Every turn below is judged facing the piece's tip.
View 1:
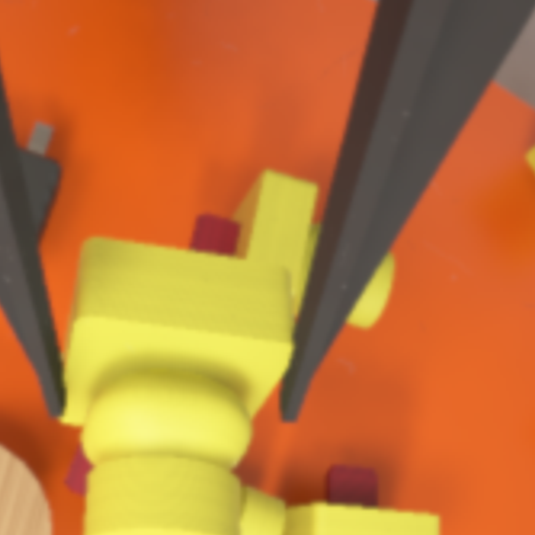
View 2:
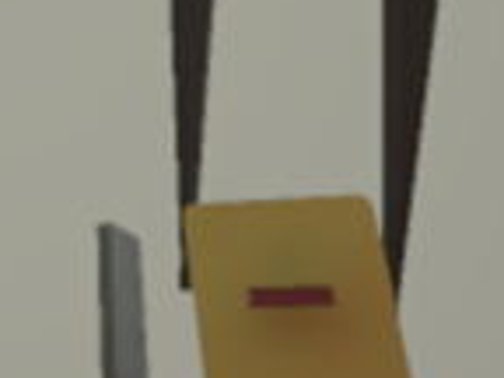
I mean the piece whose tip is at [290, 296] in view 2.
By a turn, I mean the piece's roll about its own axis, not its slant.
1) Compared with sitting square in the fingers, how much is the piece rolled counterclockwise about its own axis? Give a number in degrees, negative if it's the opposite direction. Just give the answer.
12

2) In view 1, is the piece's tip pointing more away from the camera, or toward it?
Away
